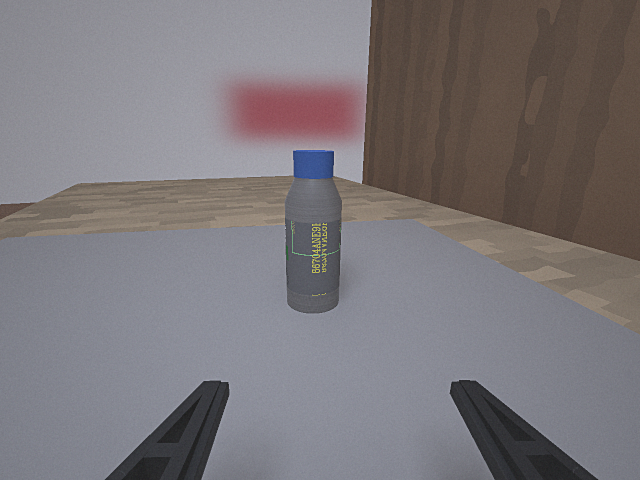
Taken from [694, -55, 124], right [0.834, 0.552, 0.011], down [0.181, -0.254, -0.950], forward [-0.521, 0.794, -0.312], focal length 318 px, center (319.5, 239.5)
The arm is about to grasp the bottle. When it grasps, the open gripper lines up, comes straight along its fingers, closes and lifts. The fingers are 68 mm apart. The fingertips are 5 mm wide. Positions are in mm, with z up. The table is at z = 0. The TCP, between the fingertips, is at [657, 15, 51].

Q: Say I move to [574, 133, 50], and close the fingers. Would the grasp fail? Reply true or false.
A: false
